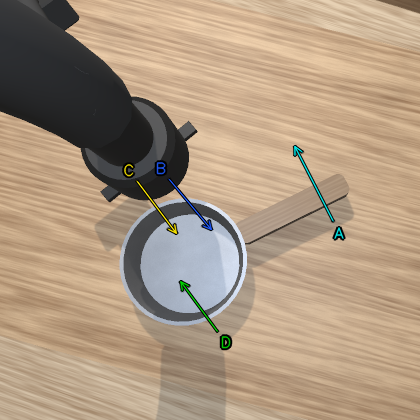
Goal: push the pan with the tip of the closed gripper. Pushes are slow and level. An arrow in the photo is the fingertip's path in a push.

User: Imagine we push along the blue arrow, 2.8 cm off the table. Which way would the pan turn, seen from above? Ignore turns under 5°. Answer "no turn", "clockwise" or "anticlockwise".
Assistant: clockwise
